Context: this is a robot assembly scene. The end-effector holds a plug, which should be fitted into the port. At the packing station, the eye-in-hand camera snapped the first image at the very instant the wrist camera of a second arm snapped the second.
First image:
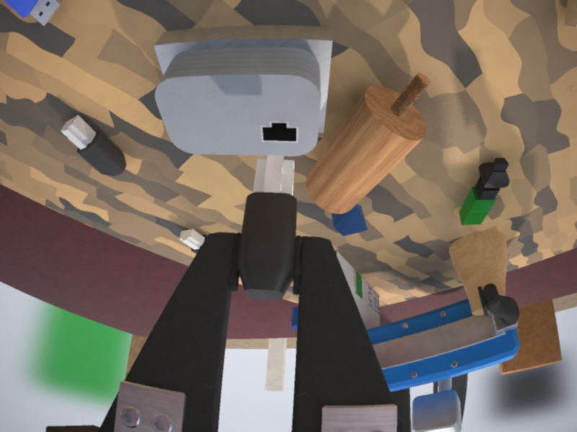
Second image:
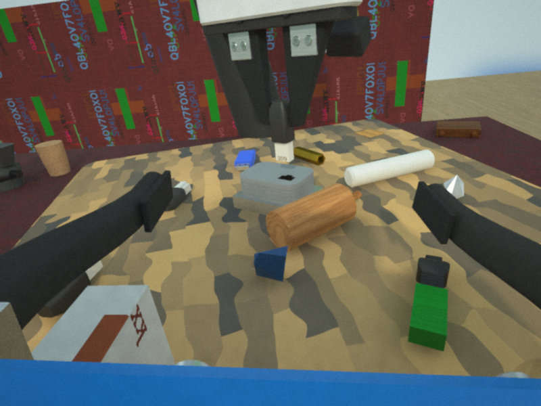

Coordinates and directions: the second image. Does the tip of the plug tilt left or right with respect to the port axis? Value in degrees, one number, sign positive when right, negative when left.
0
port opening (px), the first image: (279,134)
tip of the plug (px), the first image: (276,165)
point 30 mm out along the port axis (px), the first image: (272,205)
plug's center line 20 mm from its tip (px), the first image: (270,218)
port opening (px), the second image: (286,177)
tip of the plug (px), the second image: (285,160)
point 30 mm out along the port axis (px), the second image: (283,139)
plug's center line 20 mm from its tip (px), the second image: (282,133)
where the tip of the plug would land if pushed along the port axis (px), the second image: (286,177)
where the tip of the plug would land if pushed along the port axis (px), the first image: (279,134)
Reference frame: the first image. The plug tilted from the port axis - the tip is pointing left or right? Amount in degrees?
0°
